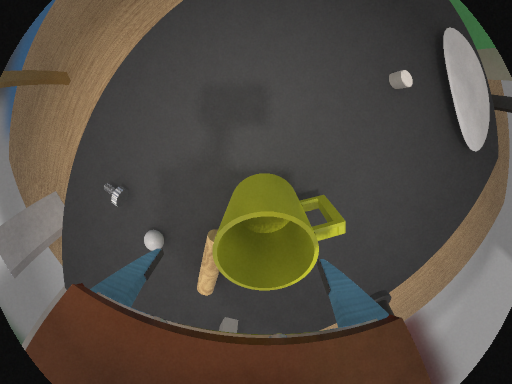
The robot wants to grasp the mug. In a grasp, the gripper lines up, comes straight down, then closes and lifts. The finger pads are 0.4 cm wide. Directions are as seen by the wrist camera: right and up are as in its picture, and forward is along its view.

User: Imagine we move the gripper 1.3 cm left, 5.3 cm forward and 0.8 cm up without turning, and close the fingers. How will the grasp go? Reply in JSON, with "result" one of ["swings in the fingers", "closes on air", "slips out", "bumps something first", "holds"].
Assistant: {"result": "holds"}
